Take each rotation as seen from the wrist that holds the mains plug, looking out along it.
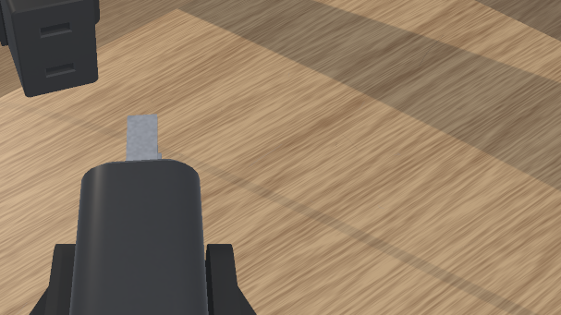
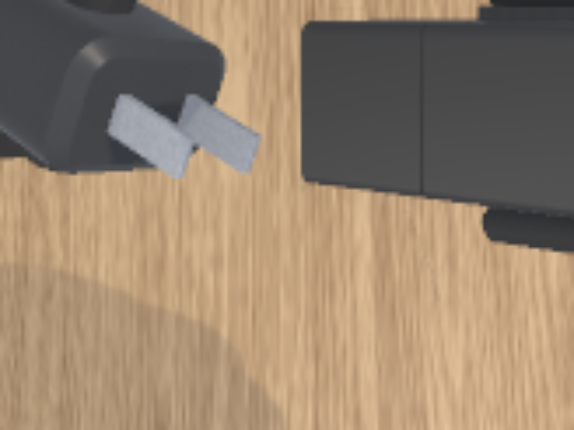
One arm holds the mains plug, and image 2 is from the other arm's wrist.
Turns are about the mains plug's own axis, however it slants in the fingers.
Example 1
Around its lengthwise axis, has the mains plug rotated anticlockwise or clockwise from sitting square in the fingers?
Anticlockwise

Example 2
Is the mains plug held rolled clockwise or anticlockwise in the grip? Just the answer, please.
Anticlockwise
